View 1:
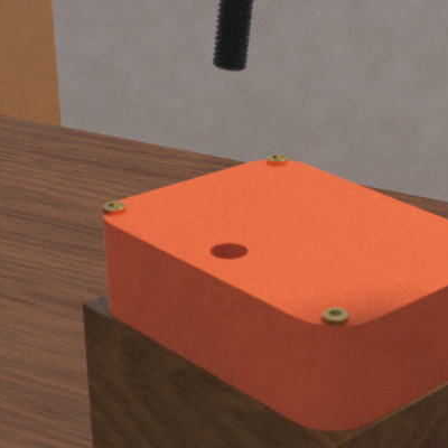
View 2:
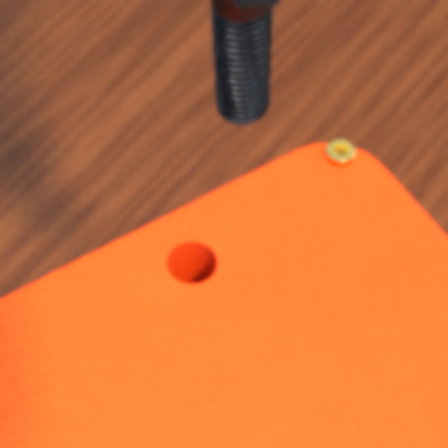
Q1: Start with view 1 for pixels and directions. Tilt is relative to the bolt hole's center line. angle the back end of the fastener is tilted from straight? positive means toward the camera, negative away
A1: +3°
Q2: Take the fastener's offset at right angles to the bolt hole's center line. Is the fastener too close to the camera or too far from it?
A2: Too far
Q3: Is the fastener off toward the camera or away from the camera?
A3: away from the camera
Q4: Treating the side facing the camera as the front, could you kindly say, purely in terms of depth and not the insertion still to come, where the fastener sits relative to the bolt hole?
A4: Behind it
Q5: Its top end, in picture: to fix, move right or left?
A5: left
